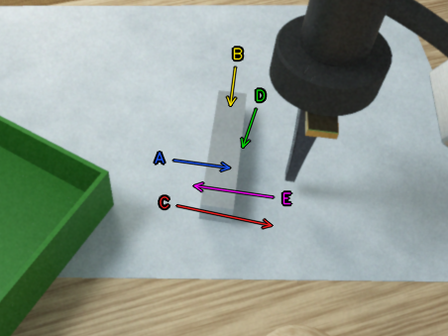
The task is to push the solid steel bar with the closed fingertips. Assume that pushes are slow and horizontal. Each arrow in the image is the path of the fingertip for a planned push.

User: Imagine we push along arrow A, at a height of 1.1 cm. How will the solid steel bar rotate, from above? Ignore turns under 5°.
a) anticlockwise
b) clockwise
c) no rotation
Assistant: a
